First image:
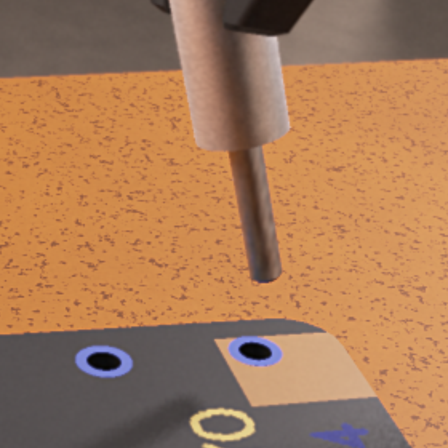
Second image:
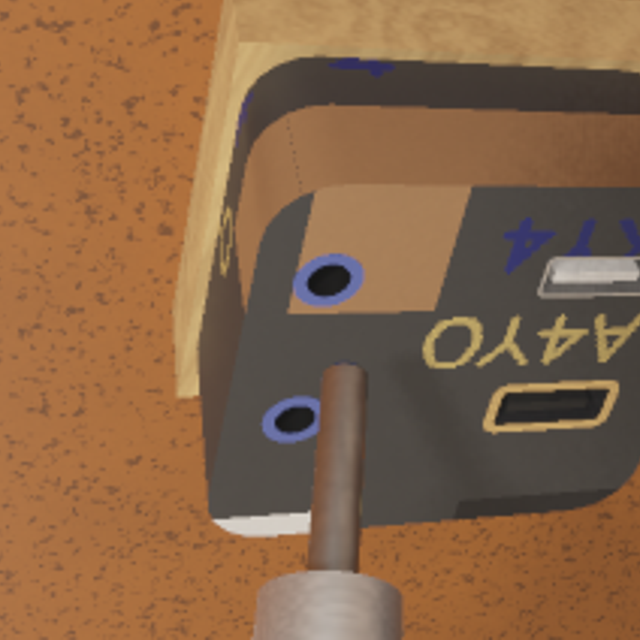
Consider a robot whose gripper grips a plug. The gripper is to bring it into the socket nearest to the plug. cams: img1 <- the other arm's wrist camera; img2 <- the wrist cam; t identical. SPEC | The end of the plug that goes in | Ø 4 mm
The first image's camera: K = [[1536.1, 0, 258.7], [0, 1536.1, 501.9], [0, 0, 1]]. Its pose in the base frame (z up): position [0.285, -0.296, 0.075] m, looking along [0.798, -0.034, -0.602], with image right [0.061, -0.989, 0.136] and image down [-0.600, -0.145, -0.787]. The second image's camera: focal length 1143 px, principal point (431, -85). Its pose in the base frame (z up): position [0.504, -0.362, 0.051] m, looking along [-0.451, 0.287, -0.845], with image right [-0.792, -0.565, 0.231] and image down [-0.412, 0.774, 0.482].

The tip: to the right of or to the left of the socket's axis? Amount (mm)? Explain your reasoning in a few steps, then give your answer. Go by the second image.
Tip at (346, 369), socket at (328, 280)
Gap along the axis ≈ 10.3 mm
Pushed straight in, it lands at (327, 280)
Its miss has a component of 1.0 px to the left
Scale that way ≈ 10.71 px/mm
Offset = 1.0 / 10.71 = 0.1 mm
Answer: left, 0.1 mm
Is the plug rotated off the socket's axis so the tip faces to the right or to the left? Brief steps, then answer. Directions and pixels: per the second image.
Tip at (346, 369)
20 mm back along its center line: (328, 628)
If it were straight, that would be at (392, 595)
The difference has a component of 70.5 px to the left
At about 14.0 px/mm, that's 70.5 / 14.0 = 5.0 mm
Its tail end leans asin(5.0 / 20) = 14° that way, so its tip points to the right
Answer: right
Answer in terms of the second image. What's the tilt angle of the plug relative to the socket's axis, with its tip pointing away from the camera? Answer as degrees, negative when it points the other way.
-10
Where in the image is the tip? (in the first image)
(267, 278)
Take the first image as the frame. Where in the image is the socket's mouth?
(255, 351)
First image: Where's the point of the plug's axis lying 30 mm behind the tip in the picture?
(225, 28)
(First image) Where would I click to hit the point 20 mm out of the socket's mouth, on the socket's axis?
(278, 205)
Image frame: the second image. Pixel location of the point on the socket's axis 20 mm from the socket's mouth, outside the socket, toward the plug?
(367, 468)
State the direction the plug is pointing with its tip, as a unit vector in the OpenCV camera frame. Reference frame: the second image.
[0.01, -0.65, 0.76]
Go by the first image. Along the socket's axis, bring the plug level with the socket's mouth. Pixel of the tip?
(255, 350)
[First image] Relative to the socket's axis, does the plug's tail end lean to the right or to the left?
left
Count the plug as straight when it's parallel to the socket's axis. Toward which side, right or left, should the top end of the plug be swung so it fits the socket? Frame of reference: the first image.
right
